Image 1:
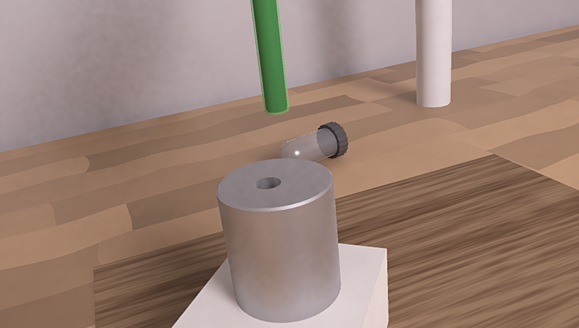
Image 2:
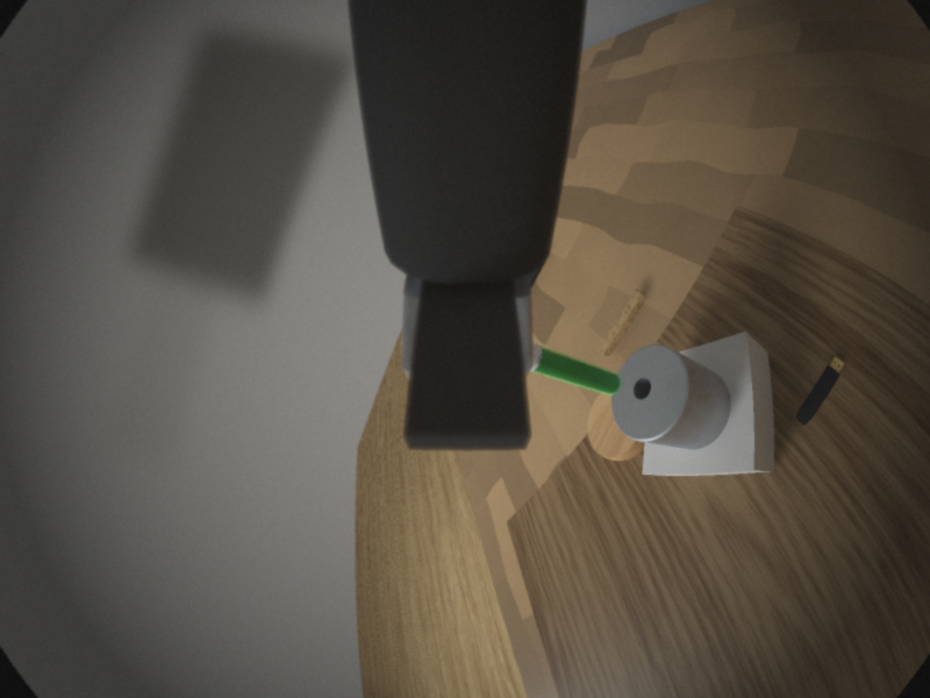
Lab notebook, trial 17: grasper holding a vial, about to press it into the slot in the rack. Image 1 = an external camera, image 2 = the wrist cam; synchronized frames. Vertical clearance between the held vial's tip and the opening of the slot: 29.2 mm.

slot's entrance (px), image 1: (267,183)
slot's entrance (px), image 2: (642,388)
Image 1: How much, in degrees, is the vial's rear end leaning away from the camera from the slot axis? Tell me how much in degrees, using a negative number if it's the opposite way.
0
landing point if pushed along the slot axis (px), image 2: (651,396)
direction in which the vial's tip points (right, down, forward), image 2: [0.89, 0.28, 0.36]
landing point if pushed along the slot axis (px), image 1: (284,177)
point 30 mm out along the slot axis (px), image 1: (258,114)
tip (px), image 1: (277,111)
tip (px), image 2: (614,384)
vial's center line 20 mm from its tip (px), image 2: (582,373)
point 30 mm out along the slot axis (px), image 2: (603,375)
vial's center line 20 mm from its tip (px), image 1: (271,61)
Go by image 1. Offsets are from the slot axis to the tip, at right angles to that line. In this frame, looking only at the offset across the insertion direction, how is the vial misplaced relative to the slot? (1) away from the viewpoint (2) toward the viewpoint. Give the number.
1
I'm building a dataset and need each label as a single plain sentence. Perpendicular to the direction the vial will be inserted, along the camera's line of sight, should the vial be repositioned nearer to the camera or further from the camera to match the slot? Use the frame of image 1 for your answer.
It should be repositioned nearer to the camera.
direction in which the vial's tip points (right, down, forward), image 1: [0.10, 0.91, 0.39]
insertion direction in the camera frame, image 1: [0.10, 0.91, 0.39]
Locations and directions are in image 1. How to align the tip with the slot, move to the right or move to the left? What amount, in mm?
7.3 mm left
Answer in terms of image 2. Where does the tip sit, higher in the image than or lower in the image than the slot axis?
lower
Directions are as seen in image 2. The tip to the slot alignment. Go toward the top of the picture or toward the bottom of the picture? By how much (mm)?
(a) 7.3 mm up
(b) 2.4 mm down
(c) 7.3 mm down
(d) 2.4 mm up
d
